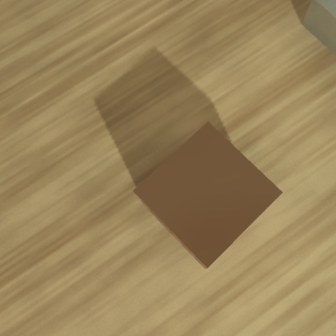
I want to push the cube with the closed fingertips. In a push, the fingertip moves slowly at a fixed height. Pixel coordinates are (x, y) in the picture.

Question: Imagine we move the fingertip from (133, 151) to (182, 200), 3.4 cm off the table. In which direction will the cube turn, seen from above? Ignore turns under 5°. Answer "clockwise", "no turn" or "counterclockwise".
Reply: counterclockwise
